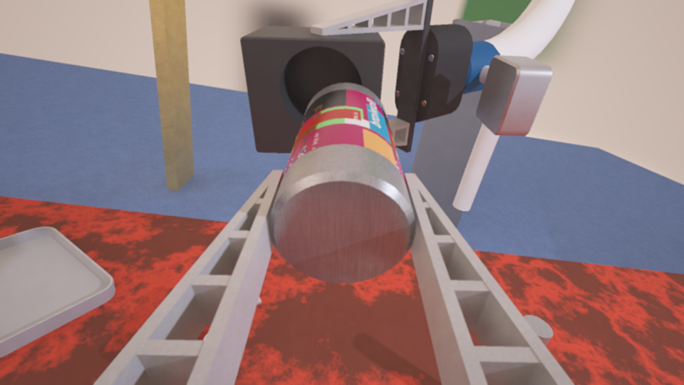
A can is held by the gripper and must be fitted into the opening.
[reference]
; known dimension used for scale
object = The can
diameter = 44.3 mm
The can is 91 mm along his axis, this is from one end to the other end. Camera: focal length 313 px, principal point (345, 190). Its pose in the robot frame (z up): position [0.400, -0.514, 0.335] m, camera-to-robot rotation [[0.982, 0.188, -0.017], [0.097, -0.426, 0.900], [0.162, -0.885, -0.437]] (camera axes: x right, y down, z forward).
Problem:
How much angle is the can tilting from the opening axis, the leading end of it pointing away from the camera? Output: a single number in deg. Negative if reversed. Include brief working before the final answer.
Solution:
If it were straight, the can would be seen about 21° from end-on
It's seen about 22° from end-on
Its tail end leans 22 - 21 = 1° away from the camera, so its leading end points toward the camera
Answer: -1

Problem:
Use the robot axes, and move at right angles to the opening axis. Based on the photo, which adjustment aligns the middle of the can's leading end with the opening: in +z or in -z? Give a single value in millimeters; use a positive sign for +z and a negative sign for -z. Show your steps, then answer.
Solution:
Move right ≈ -16.1 mm, along [0.99, 0.11, 0.02]
Move away from the camera ≈ -6.8 mm, along [0.00, 0.12, -0.99]
z: -16.1 × 0.02 + -6.8 × -0.99 = 6.4 mm
Answer: 6.4

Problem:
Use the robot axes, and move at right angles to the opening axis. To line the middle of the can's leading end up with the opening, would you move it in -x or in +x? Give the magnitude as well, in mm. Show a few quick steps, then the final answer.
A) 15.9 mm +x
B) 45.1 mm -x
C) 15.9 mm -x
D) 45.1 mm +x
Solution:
Move right ≈ -16.1 mm, along [0.99, 0.11, 0.02]
Move away from the camera ≈ -6.8 mm, along [0.00, 0.12, -0.99]
x: -16.1 × 0.99 + -6.8 × 0.0 = -15.9 mm
Answer: C

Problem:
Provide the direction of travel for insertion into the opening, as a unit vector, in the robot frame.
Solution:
[-0.11, 0.99, 0.11]

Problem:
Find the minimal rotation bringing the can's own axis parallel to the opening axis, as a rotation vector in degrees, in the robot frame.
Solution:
[-1, 0, 0]

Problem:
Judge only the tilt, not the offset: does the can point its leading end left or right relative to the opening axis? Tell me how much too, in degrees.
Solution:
0°

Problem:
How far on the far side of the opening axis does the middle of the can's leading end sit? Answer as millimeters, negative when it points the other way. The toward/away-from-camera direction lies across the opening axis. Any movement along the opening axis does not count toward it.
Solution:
6.8
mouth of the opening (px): (321, 91)
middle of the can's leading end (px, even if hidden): (345, 123)
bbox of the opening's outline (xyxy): [279, 46, 362, 130]
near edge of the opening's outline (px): (325, 47)
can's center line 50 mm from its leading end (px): (344, 169)
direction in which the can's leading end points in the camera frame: [0.01, -0.55, 0.83]
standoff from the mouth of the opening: 29.0 mm
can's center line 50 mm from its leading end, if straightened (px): (344, 168)
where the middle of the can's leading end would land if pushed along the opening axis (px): (346, 106)
